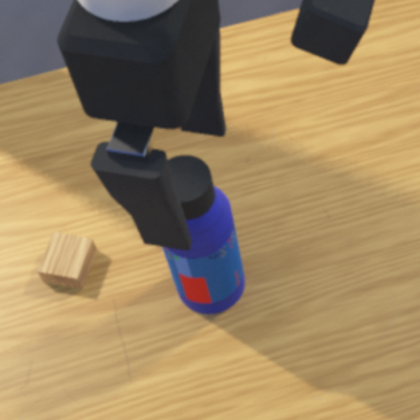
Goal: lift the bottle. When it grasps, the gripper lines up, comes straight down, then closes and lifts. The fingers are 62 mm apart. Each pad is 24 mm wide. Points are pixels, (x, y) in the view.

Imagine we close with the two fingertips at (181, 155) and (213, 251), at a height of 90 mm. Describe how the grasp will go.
It's held firmly, and lifts cleanly.
